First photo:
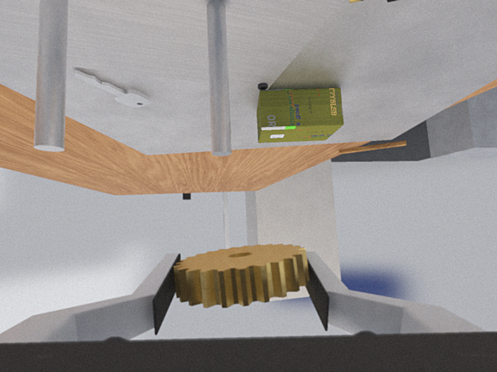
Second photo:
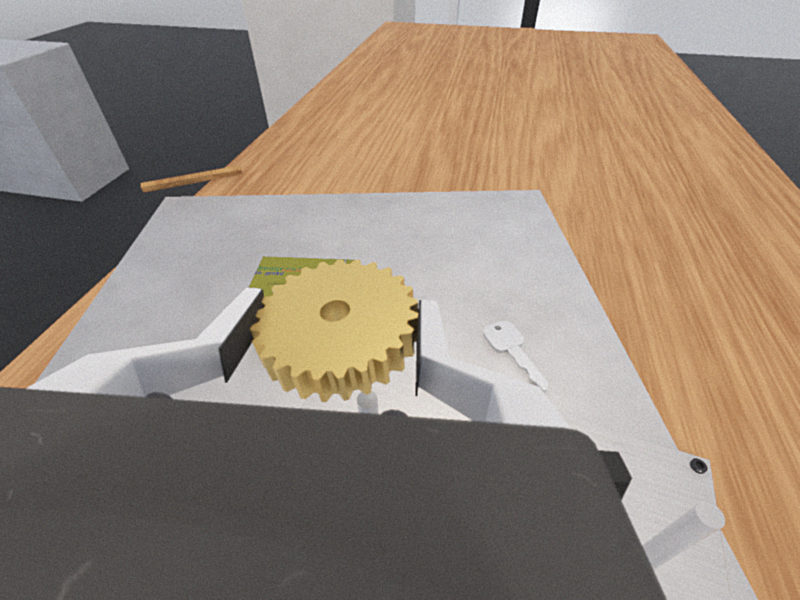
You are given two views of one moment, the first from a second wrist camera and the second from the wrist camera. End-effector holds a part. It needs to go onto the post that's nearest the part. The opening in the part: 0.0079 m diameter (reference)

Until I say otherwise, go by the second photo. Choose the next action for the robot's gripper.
Tilt the part's rear end 3.5° to the right, pivoting on its leading end. Shift the part 5 mm to the right and 1 mm further from the camera. Then slide it straight on.
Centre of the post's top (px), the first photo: (221, 153)
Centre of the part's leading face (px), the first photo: (240, 254)
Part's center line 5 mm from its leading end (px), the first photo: (242, 270)
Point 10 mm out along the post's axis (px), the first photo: (222, 181)
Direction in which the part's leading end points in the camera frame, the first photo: [-0.11, -0.99, 0.09]
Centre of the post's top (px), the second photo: (367, 399)
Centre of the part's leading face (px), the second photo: (340, 334)
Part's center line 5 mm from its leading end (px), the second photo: (337, 321)
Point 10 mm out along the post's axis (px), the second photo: (365, 381)
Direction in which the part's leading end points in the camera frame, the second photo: [0.07, 0.72, 0.69]
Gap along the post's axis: 35 mm
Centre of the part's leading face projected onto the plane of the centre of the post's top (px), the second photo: (351, 403)
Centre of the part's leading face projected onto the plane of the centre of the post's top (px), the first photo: (235, 151)
